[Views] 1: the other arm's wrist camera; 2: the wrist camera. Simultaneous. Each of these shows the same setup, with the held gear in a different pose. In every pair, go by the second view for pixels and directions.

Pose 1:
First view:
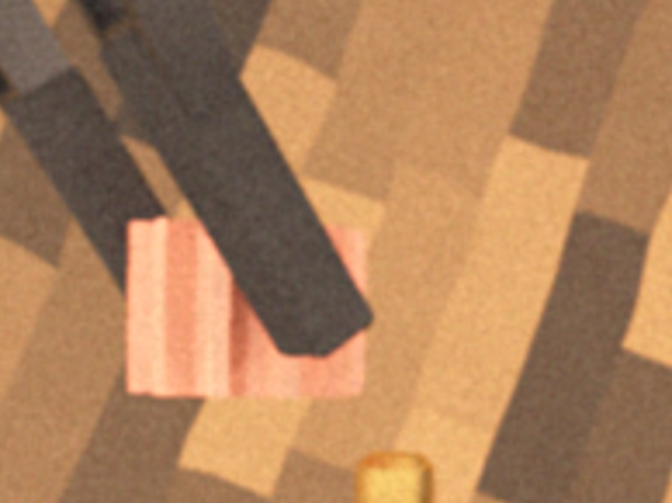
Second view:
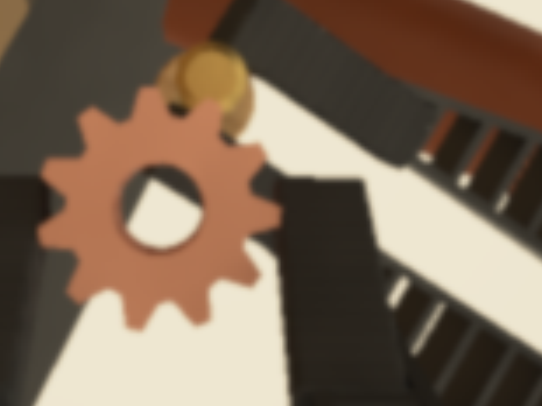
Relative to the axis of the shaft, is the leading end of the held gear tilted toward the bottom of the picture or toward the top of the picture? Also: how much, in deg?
0°

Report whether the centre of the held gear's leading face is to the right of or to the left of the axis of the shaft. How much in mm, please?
6.1 mm left

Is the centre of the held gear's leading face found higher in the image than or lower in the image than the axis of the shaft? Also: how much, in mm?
15.6 mm lower

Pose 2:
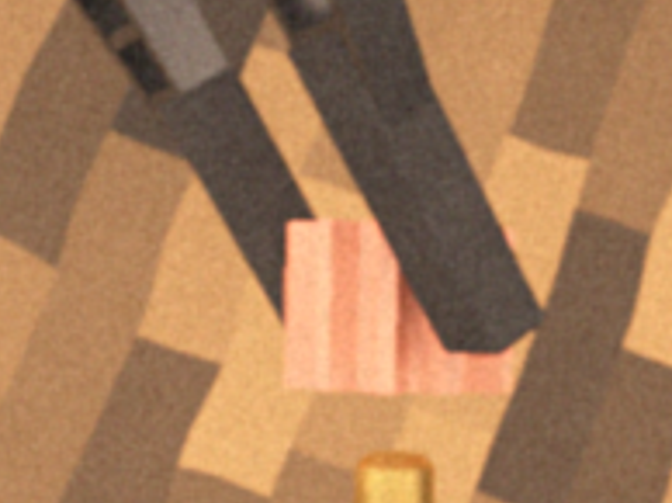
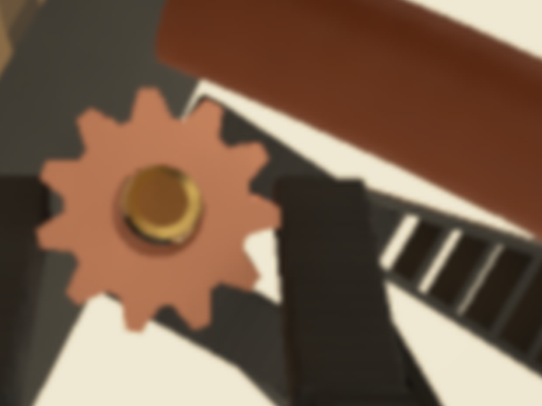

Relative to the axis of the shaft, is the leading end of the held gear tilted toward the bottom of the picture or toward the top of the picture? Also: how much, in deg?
0°

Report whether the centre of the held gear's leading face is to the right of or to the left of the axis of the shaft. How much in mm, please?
0.0 mm

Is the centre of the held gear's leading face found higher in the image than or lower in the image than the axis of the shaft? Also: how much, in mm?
0.0 mm

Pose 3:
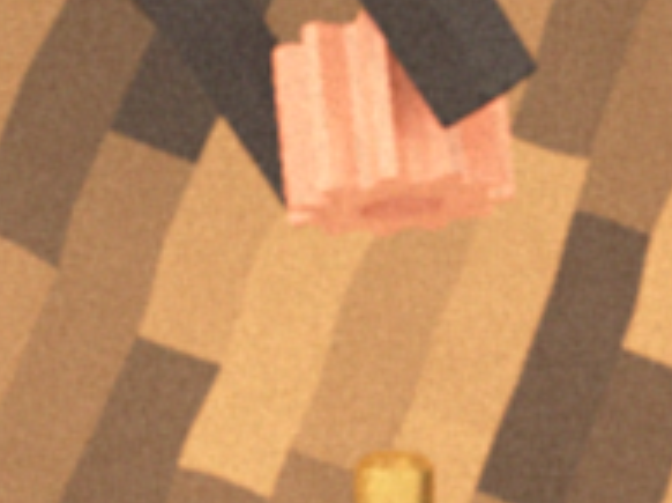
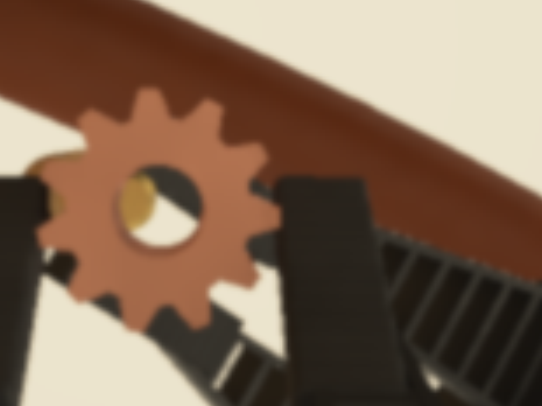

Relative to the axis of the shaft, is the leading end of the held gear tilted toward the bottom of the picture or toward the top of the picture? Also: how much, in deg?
1° up

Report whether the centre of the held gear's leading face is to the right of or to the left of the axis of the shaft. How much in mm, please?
0.0 mm

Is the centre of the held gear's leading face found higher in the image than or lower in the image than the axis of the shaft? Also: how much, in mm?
0.0 mm

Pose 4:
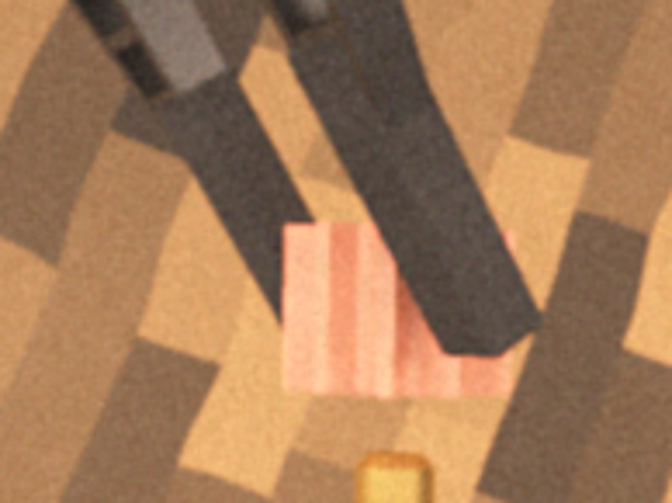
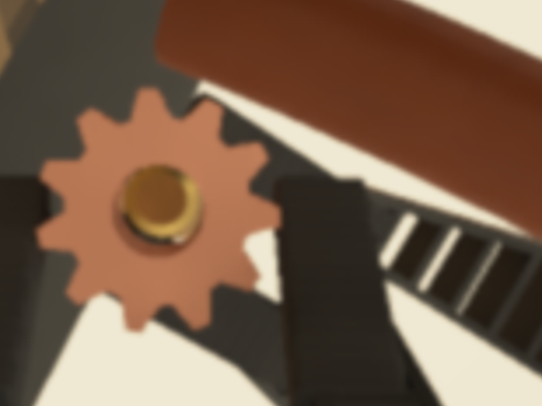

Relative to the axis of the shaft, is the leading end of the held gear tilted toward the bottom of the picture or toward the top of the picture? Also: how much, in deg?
0°

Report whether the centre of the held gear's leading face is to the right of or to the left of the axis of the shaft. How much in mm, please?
0.2 mm right

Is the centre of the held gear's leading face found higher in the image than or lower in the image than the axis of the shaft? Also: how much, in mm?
0.2 mm lower

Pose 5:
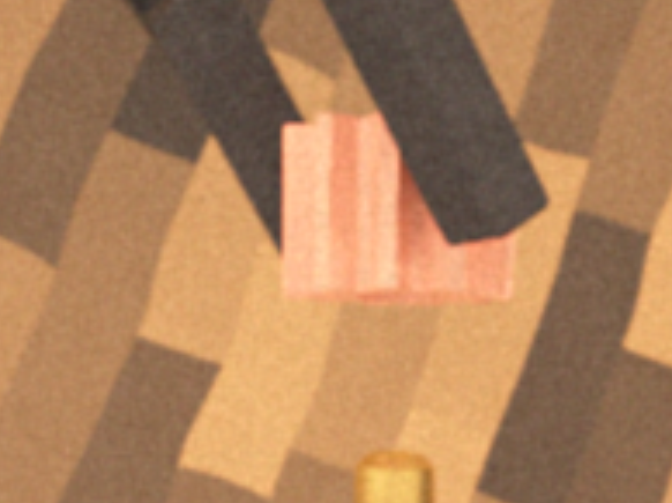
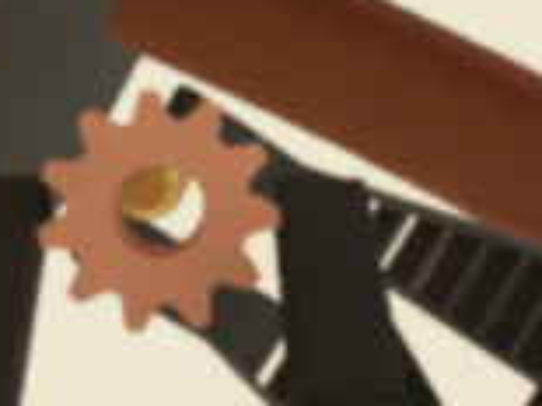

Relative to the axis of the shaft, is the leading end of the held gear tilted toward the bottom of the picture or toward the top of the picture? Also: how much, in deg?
1° down

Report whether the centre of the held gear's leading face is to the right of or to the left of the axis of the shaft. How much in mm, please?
1.7 mm right

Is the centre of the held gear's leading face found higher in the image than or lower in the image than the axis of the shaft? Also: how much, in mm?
1.3 mm lower
